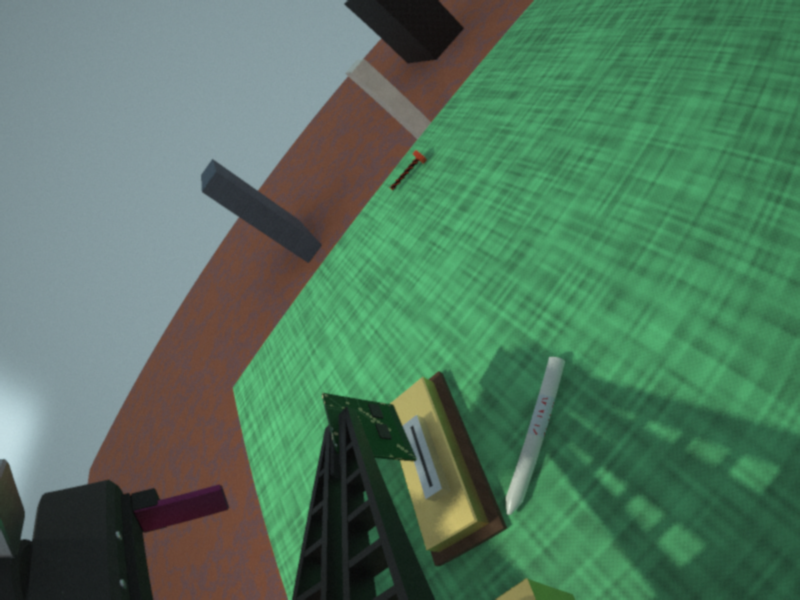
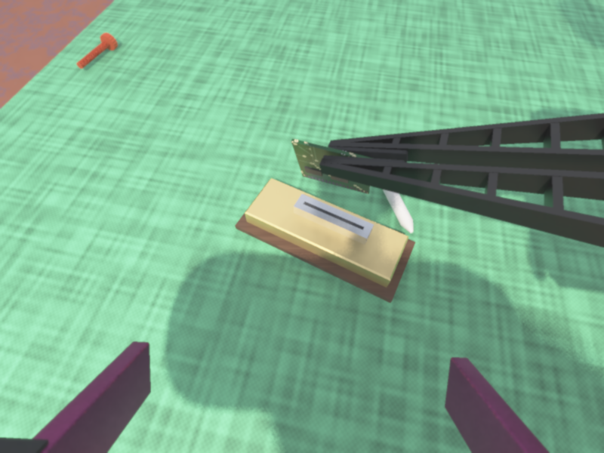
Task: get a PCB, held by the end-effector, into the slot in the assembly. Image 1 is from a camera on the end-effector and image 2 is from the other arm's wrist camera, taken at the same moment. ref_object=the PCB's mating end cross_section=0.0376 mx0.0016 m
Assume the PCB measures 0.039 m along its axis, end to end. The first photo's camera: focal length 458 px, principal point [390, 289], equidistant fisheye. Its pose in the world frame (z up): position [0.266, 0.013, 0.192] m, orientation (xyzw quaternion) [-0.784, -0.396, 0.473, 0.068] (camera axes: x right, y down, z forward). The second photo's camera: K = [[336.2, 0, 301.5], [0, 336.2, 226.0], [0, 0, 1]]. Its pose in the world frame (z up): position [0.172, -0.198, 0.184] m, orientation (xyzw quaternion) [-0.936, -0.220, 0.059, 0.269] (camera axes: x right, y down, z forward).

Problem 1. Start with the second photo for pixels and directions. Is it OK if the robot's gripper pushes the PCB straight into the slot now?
Not yet. Swing the PCB's back end 5.6° to the right and 17.4° further from the camera, pivoting on its leading end. Roll it 7.5° clockwise, as seen from its back end. Shift the PCB 0.1 cm to the right and 0.8 cm nearer to the camera. Then slide it straight in.
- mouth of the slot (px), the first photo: [421, 455]
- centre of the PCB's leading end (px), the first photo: [404, 431]
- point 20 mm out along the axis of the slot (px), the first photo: [393, 444]
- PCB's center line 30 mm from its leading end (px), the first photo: [346, 423]
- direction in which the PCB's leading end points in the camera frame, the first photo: [0.87, 0.25, 0.42]
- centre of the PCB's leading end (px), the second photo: [335, 184]
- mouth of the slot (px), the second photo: [333, 215]
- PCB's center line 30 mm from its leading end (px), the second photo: [332, 158]
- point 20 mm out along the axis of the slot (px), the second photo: [336, 194]
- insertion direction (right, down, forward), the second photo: [-0.01, 0.53, 0.85]
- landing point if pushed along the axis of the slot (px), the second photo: [332, 204]
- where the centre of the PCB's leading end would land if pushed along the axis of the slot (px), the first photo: [429, 442]
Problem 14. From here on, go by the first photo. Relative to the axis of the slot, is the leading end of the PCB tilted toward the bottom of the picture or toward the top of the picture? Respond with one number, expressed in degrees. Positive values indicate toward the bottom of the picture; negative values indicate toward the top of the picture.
-13.8
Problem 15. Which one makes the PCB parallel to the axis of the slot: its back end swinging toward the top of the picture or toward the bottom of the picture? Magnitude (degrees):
up, 13.8°
